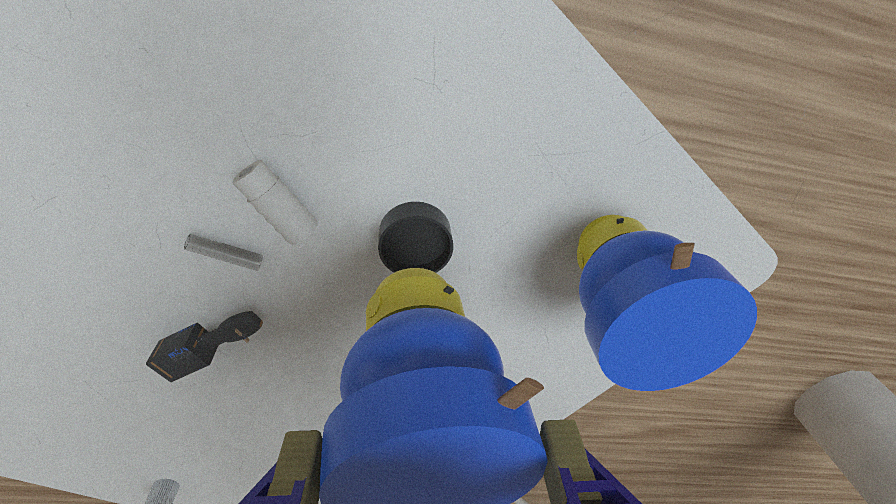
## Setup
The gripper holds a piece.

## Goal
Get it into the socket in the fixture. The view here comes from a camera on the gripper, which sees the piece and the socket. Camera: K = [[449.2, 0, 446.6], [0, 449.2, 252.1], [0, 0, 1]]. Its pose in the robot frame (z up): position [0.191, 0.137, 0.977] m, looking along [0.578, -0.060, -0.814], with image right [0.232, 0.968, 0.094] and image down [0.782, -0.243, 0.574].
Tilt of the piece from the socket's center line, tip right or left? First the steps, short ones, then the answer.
Tip at (412, 294)
50 mm back along its center line: (428, 418)
If it were straight, that would be at (417, 410)
The difference has a component of 10.0 px right
At about 3.55 px/mm, that's 10.0 / 3.55 = 2.8 mm
Its rear end leans asin(2.8 / 50) = 3° that way, so its tip points left
Answer: Left
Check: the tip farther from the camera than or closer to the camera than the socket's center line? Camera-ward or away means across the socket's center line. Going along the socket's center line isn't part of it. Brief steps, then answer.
Tip at (412, 294), socket at (416, 248)
Gap along the axis ≈ 36.2 mm
Pushed straight in, it lands at (409, 240)
Its miss has a component of 8.3 px closer to the camera
Scale that way ≈ 1.89 px/mm
Offset = 8.3 / 1.89 = 4.4 mm
Answer: Closer
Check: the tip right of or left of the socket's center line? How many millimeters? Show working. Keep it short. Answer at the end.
Tip at (412, 294), socket at (416, 248)
Gap along the axis ≈ 36.2 mm
Pushed straight in, it lands at (409, 240)
Its miss has a component of 5.8 px left
Scale that way ≈ 2.29 px/mm
Offset = 5.8 / 2.29 = 2.5 mm
Answer: 2.5 mm left
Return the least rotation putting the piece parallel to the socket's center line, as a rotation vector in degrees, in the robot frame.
[2, -6, 0]
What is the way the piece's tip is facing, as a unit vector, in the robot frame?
[-0.10, -0.03, -0.99]
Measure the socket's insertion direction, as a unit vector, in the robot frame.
[0.00, 0.00, -1.00]
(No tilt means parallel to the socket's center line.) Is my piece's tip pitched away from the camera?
No.
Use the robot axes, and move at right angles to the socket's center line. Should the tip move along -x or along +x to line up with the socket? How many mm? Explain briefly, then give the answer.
Move right ≈ 2.5 mm, along [0.23, 0.97, 0.00]
Move farther from the camera ≈ 4.4 mm, along [0.97, -0.23, 0.00]
x: 2.5 × 0.23 + 4.4 × 0.97 = 4.8 mm
Answer: 4.8 mm +x
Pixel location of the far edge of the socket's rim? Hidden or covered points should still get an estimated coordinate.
(417, 275)
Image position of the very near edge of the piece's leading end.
(410, 268)
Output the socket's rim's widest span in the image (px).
70
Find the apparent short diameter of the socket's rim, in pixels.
57
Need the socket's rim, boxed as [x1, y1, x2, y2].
[381, 218, 450, 275]
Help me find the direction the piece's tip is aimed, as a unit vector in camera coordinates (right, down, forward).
[-0.15, -0.64, 0.75]
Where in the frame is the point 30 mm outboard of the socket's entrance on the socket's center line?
(419, 292)
